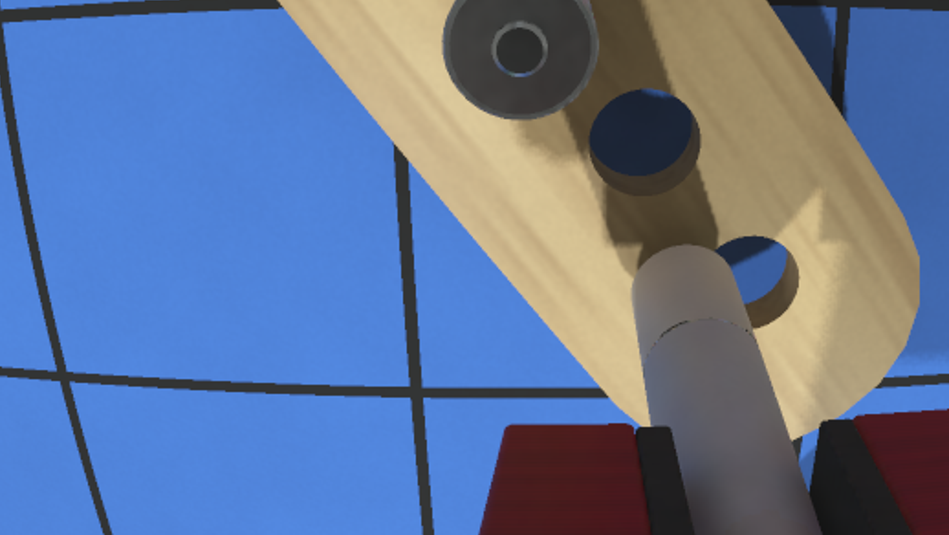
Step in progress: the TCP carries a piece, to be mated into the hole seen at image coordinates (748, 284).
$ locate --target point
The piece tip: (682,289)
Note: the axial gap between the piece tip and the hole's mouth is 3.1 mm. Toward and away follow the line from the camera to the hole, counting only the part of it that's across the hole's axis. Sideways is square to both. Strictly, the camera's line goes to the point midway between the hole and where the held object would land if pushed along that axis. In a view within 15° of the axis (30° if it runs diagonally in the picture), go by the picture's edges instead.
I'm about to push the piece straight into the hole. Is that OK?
Not yet. Tilt the piece's tail end 3° toward the viewer, pivoting on its leading end. Shift the piece 6.5 mm to the right and 3.7 mm away from the viewer. Then slide it straight in.
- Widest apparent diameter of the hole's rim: 105 px
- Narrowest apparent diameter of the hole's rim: 91 px
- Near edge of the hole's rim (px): (732,239)
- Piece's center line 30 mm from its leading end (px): (732,488)
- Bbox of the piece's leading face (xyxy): [632, 244, 732, 332]
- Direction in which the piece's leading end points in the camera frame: [0.01, -0.38, 0.93]
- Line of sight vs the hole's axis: 29°
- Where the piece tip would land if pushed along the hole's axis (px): (678,276)
